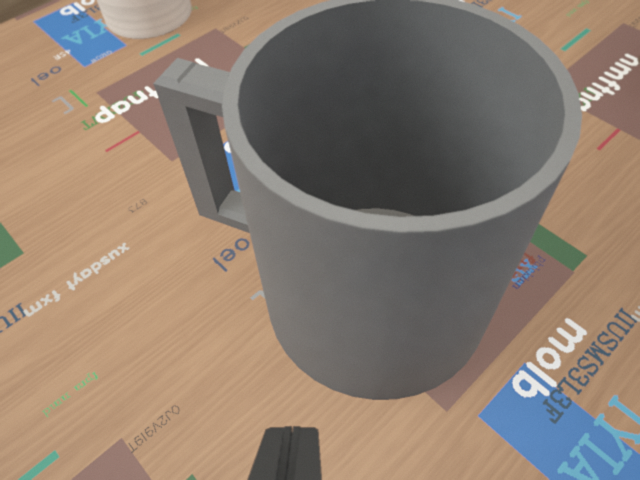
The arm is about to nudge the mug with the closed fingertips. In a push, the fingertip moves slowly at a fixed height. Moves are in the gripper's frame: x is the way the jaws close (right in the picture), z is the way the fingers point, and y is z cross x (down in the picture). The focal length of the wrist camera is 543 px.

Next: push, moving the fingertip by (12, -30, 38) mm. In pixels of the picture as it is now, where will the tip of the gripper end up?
(347, 249)

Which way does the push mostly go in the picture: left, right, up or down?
up

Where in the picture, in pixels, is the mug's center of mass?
(364, 222)

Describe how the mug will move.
It slides along with almost no turn.
